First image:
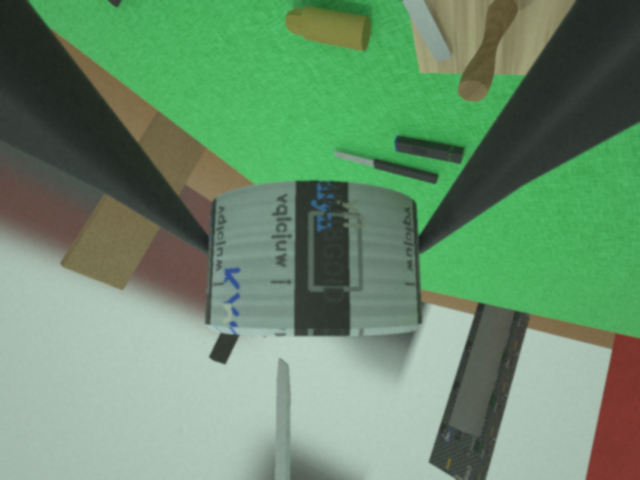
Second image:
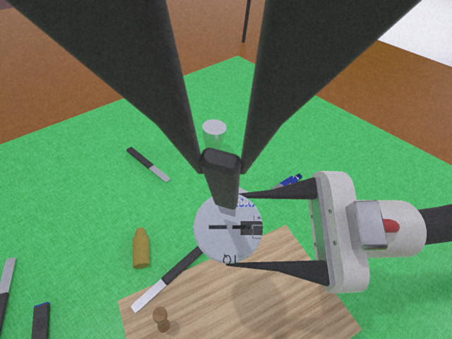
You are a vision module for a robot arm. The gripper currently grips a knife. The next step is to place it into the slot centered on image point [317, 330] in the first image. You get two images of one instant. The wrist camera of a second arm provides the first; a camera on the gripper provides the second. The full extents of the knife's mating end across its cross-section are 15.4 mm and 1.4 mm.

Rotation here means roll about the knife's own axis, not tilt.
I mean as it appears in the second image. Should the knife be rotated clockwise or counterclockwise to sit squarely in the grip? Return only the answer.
Counterclockwise
